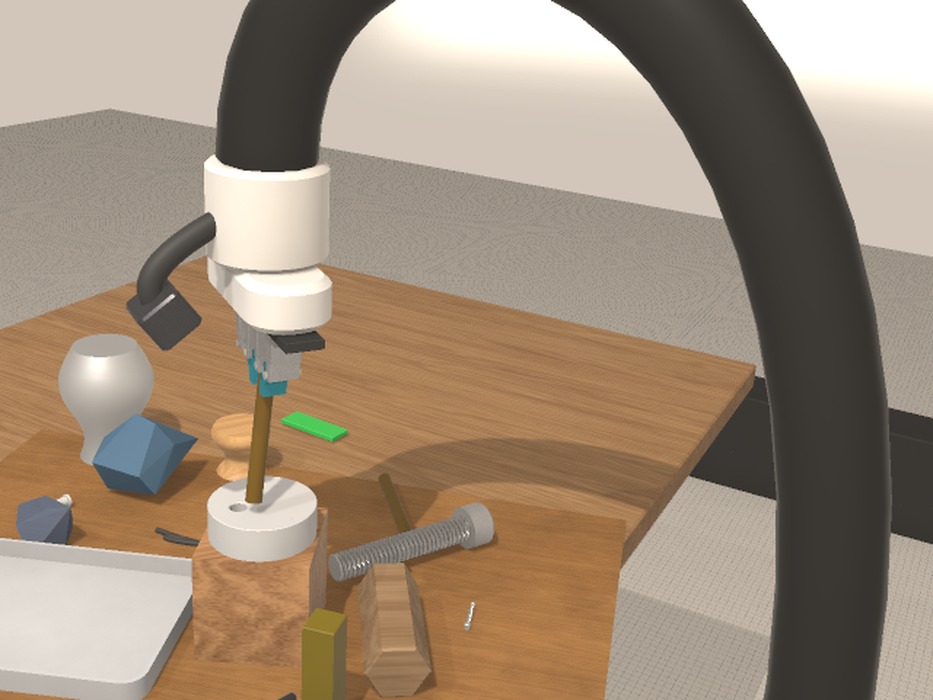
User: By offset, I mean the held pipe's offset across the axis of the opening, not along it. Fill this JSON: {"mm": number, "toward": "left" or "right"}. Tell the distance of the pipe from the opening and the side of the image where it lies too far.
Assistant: {"mm": 9.0, "toward": "right"}
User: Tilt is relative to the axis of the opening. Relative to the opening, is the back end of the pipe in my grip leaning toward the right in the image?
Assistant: Yes
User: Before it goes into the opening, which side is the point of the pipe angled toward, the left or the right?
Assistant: It's angled toward the left.
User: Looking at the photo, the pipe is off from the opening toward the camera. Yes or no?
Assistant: Yes
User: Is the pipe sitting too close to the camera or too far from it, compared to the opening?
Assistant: Too close
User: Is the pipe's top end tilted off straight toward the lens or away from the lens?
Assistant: Away from the lens, 10 degrees.
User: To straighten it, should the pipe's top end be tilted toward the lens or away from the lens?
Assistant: Toward the lens, 10 degrees.
